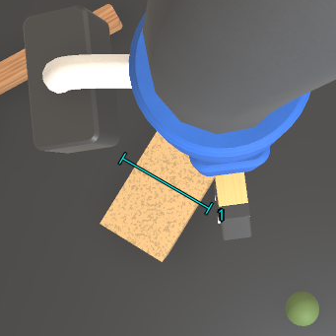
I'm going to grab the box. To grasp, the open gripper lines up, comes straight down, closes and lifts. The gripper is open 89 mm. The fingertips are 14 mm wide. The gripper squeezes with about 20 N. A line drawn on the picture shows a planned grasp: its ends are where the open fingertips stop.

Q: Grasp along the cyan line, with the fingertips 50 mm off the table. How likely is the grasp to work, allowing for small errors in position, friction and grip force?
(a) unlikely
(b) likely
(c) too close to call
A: b
